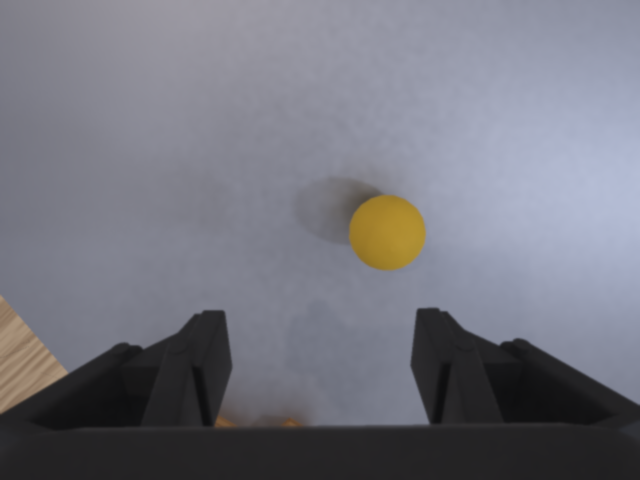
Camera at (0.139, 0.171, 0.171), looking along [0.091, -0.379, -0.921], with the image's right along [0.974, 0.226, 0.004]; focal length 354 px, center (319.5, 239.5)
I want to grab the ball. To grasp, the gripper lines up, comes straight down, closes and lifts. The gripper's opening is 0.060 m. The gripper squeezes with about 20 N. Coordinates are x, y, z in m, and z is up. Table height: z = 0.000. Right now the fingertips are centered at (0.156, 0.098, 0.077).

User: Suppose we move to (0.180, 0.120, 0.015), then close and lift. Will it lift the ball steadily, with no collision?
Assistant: Yes.
